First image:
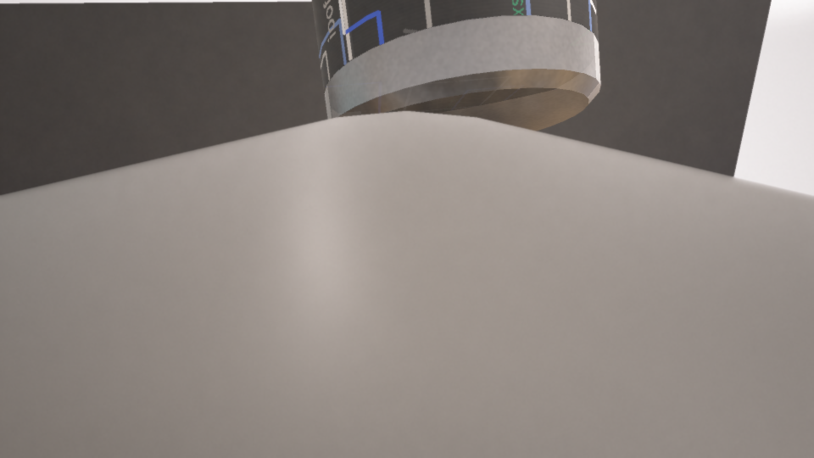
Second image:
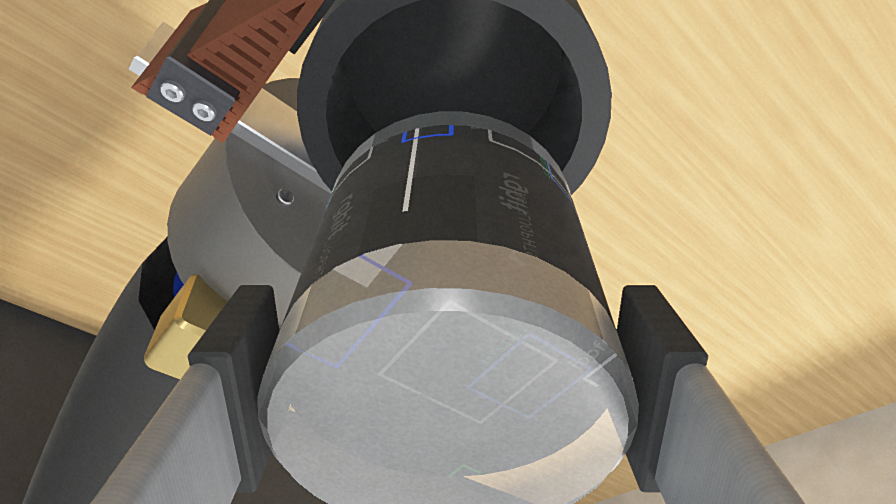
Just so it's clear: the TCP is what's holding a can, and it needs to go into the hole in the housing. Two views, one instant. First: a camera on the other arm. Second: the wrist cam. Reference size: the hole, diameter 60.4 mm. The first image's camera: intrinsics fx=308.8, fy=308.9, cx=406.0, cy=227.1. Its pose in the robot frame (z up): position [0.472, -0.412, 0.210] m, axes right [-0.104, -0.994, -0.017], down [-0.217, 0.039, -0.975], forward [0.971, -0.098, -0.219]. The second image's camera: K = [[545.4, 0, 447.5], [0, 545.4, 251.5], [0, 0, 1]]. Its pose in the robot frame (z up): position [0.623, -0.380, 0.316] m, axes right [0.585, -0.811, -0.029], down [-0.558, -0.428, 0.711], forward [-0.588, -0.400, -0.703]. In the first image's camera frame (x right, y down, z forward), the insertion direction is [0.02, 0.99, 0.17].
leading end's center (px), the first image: (456, 131)
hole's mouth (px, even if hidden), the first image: (404, 178)
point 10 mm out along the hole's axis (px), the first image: (404, 143)
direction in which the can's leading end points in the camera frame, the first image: [0.11, 0.99, 0.09]
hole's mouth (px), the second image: (454, 129)
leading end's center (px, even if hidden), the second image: (451, 222)
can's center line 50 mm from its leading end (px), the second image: (448, 378)
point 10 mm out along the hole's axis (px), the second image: (454, 151)
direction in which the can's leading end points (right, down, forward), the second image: [0.01, -0.59, 0.81]
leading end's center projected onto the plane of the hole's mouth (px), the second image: (450, 195)
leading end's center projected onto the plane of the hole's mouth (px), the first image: (455, 177)
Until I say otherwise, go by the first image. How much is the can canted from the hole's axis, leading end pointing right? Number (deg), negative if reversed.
6
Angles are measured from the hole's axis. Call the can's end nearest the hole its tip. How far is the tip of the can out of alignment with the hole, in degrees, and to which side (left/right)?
6 degrees, right
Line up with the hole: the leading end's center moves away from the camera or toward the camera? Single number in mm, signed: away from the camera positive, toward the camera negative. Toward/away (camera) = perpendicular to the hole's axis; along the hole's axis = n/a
14.3
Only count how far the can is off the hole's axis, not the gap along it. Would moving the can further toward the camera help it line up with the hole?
No
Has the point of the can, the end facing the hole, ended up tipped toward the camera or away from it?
Toward the camera
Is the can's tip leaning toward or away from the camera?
It's leaning toward the camera.
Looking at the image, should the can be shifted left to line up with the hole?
Yes
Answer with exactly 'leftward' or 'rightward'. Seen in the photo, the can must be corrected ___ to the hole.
leftward
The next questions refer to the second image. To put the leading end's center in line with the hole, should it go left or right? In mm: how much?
right, 1.0 mm
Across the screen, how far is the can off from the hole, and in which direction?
1.0 mm to the left
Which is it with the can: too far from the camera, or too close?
Too far from the camera, 19.7 mm.
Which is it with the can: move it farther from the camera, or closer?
Move it closer to the camera, 19.7 mm.
